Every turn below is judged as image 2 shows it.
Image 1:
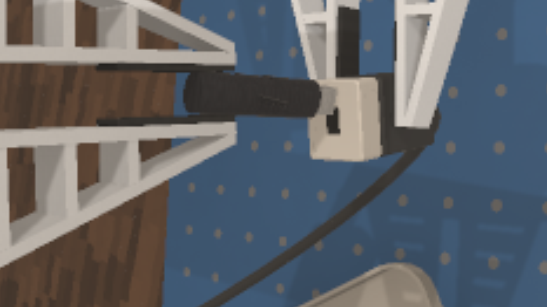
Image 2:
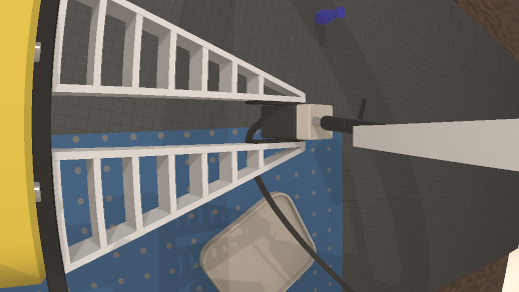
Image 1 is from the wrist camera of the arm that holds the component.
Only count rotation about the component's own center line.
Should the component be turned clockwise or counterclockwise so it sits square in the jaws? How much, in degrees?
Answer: counterclockwise, 11°

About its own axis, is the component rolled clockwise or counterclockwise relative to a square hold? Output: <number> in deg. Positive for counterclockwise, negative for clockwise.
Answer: -11
